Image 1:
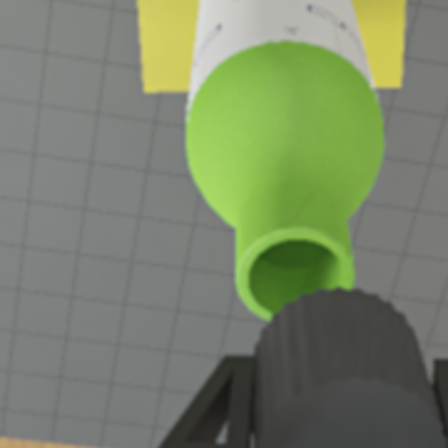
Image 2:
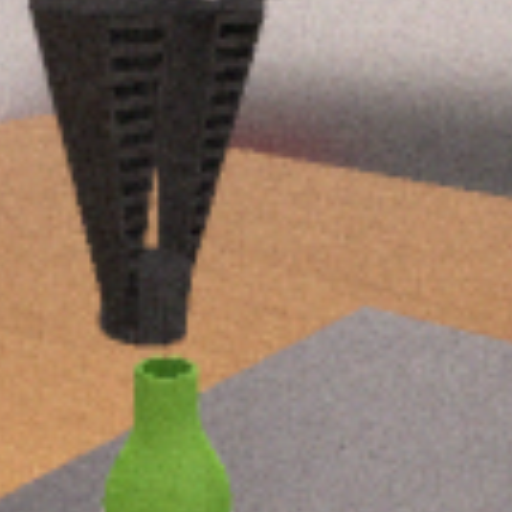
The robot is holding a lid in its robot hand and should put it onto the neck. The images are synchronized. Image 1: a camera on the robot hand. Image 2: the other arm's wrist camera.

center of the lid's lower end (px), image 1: [336, 361]
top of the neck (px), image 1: [296, 279]
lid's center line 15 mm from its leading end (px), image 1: [348, 440]
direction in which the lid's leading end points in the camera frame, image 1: [-0.05, -0.26, 0.96]
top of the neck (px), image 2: [166, 367]
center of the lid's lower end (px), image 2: [142, 328]
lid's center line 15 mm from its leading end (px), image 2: [147, 273]
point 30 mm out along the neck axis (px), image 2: [164, 256]
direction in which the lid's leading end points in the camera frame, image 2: [-0.15, 0.84, 0.51]
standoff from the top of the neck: 11.6 mm
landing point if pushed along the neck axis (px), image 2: [143, 370]
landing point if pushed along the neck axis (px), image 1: [329, 302]

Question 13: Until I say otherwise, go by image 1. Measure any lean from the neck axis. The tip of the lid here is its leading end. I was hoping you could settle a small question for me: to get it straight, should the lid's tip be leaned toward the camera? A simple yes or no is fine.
Yes

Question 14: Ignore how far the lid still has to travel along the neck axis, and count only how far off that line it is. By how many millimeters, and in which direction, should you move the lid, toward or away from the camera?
4.8 mm toward the camera
